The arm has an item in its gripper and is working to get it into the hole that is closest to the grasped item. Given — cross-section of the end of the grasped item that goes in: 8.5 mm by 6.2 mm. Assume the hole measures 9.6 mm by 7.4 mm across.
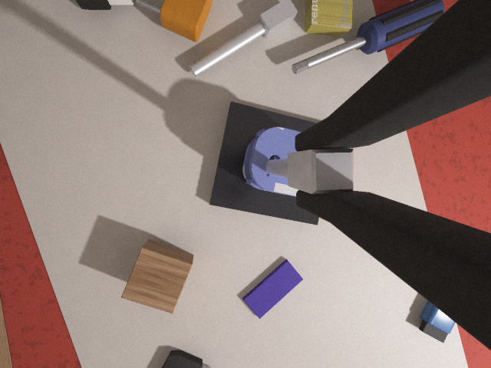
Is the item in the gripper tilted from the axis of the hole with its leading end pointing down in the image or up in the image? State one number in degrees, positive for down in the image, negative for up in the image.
-3
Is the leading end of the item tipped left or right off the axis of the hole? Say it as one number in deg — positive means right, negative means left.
3
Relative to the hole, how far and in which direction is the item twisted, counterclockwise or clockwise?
It's twisted 14° counterclockwise.
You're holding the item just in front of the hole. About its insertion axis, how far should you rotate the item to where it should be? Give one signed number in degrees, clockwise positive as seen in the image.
+14°
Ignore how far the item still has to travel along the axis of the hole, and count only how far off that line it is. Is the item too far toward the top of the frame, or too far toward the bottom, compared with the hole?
Too far toward the bottom
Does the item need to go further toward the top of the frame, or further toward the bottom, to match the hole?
Further toward the top
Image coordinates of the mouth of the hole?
x=274, y=162
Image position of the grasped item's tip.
x=270, y=167
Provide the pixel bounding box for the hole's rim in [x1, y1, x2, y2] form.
[268, 154, 280, 170]
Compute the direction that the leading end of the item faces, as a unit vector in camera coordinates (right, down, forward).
[-0.10, -0.08, 0.99]
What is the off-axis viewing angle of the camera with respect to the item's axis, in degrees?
11°
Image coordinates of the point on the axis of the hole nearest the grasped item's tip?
x=275, y=162
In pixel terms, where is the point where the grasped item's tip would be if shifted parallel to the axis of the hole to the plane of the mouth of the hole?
x=270, y=167
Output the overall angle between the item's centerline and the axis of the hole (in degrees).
4°
